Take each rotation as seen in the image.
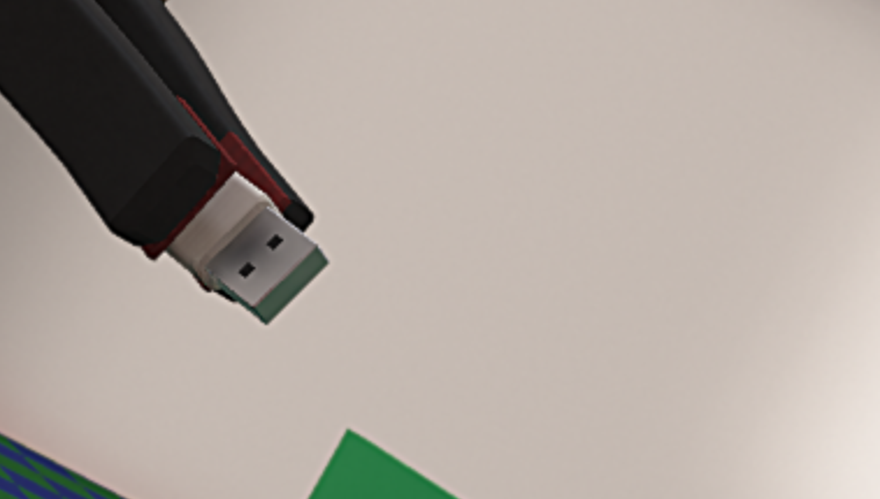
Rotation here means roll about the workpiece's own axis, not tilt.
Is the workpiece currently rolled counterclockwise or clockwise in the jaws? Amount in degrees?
clockwise, 16°
